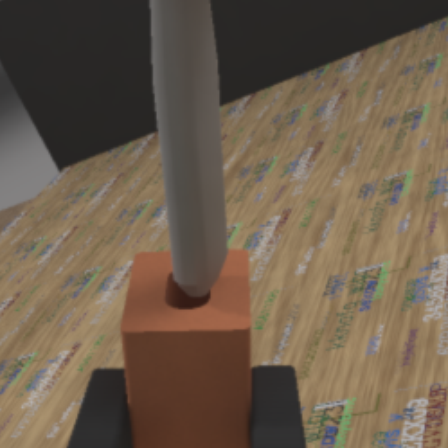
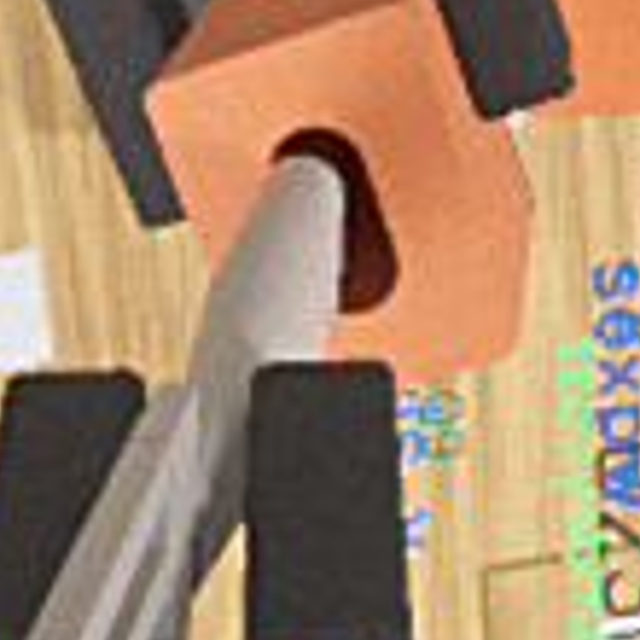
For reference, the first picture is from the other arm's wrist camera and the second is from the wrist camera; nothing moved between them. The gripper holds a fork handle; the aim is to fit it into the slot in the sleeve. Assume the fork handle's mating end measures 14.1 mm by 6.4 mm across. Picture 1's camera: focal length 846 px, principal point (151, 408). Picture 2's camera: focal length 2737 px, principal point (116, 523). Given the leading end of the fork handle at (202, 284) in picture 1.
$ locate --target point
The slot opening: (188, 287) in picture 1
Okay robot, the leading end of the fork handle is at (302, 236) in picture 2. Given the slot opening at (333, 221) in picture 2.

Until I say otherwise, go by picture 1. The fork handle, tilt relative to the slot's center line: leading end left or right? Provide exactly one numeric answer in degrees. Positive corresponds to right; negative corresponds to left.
2
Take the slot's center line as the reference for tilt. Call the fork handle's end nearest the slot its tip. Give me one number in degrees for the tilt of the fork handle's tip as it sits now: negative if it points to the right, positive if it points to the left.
-2°
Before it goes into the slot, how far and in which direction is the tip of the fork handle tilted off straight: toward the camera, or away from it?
3° away from the camera
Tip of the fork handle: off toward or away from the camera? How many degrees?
Away, 3°
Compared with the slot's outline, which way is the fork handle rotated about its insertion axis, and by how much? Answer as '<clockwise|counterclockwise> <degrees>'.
clockwise 22
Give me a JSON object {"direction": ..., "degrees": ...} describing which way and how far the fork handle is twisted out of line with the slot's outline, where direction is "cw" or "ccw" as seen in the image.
{"direction": "cw", "degrees": 22}
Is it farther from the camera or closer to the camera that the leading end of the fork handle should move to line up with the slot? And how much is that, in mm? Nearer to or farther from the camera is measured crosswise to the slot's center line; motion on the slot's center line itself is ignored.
0.1 mm closer
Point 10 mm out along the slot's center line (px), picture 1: (185, 234)
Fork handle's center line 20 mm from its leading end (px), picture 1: (194, 176)
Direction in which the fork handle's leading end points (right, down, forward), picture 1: [0.11, 0.77, 0.63]
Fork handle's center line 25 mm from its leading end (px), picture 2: (269, 318)
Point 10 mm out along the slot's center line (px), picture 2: (320, 259)
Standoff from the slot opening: 0.4 mm
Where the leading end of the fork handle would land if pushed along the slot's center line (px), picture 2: (303, 234)
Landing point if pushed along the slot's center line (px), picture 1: (202, 286)
